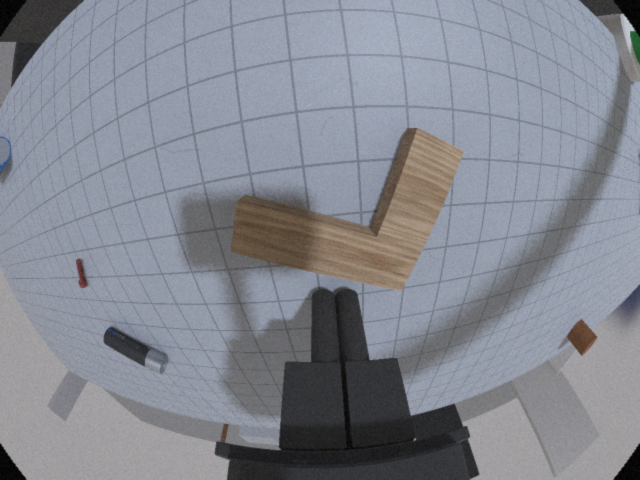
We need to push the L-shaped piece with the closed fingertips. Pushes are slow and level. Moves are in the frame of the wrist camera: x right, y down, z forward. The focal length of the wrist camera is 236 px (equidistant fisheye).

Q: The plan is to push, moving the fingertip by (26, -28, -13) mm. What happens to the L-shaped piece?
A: It slides, and turns counterclockwise by about 20° (seen from above).

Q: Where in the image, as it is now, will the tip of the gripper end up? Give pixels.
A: (385, 251)

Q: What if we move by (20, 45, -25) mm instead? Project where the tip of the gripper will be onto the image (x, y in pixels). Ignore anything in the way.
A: (371, 383)

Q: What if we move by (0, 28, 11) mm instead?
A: (333, 333)

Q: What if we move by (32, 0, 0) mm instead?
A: (386, 296)
